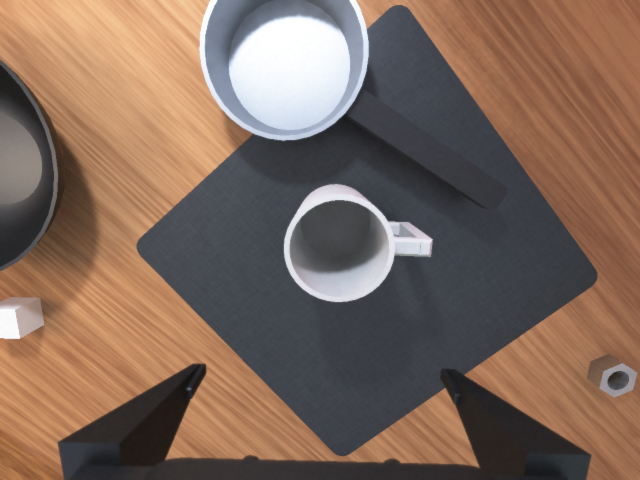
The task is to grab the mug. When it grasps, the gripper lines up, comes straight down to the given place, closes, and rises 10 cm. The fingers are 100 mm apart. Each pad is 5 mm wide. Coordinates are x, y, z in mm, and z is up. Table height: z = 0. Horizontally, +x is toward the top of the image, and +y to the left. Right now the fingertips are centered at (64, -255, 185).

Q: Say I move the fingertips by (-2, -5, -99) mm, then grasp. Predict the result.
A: It slips out as the fingers close.

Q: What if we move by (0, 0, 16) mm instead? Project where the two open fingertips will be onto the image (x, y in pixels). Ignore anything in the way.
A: (192, 392) and (453, 398)

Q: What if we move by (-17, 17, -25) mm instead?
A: (191, 369) and (388, 373)
